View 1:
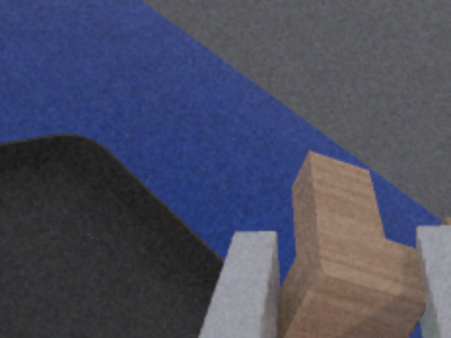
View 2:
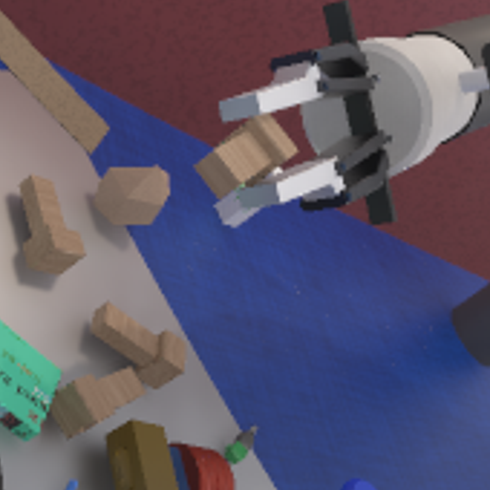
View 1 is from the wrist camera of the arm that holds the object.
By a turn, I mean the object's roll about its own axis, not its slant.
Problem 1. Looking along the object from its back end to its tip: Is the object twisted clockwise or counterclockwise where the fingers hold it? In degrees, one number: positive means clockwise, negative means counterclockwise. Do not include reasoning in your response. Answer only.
+26
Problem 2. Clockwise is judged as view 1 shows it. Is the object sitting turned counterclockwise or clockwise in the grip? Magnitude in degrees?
clockwise, 26 degrees
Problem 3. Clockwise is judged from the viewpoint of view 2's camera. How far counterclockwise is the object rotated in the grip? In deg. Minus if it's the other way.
+26
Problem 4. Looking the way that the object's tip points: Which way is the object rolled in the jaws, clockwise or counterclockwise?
clockwise
